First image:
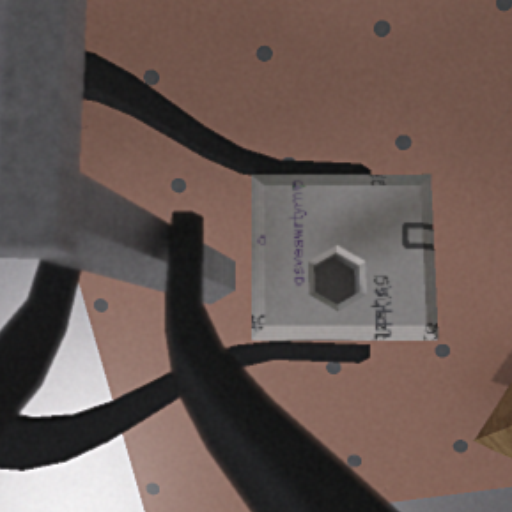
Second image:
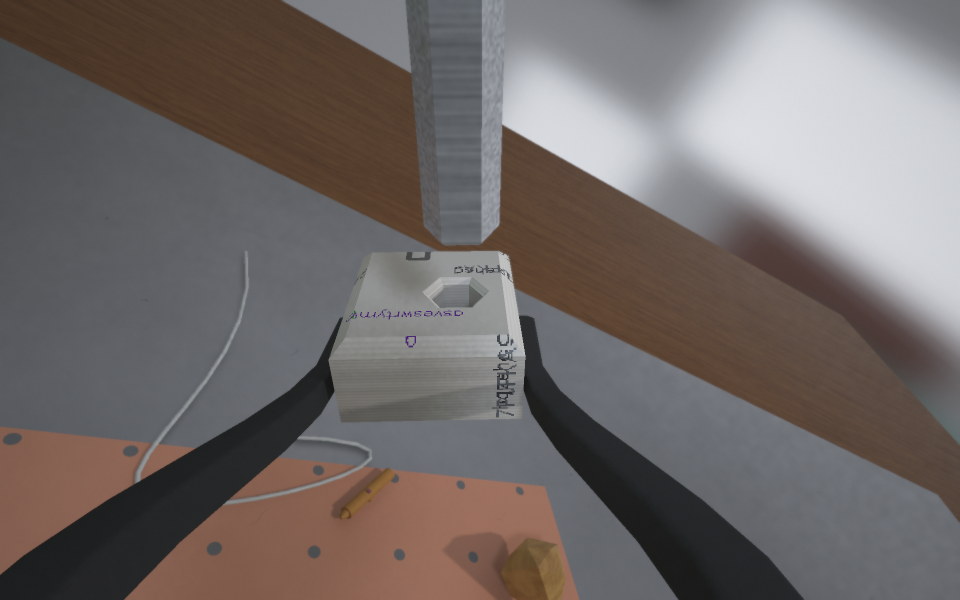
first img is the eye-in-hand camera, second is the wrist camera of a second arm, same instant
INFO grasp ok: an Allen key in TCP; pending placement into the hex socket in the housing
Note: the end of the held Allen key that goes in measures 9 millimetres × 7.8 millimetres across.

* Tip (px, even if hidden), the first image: (211, 276)
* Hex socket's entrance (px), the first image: (337, 277)
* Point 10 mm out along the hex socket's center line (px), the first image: (341, 273)
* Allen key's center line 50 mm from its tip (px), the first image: (117, 236)
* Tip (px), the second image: (461, 229)
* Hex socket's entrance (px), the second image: (455, 291)
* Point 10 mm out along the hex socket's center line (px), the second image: (454, 241)
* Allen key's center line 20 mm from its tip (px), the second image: (457, 51)
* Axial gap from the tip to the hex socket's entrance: 22.0 mm
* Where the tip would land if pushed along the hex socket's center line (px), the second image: (464, 369)
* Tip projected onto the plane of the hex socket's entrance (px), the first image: (219, 285)
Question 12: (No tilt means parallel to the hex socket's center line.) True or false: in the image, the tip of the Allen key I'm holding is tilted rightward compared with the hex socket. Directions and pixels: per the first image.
True
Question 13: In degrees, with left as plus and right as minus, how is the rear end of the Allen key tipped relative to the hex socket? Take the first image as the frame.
+8.0°
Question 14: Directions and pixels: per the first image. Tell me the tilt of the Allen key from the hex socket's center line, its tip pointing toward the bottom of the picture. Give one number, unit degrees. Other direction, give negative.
0.3
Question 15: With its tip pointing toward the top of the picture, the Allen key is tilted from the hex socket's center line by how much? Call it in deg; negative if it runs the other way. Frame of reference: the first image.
-0.3
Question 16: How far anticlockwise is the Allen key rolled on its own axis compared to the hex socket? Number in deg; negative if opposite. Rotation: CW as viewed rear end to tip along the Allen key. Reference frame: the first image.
-0.2
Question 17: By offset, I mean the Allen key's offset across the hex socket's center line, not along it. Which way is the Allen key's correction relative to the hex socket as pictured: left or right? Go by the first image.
Right
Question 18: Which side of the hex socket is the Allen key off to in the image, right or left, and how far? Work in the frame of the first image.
Left, 21.4 mm
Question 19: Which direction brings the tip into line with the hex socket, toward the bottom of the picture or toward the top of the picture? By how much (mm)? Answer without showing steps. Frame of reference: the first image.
Up, 1.4 mm
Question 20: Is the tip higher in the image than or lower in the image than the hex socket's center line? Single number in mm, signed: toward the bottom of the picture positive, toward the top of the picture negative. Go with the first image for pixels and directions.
1.4
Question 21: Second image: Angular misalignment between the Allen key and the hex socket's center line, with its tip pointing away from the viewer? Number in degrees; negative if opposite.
8.0
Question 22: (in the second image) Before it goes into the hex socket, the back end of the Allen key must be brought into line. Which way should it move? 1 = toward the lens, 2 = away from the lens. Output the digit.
2
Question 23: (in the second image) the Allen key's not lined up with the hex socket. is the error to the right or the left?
to the right
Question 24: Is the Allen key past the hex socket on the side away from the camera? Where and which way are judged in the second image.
No
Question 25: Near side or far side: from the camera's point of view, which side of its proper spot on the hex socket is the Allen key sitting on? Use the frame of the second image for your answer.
Near side
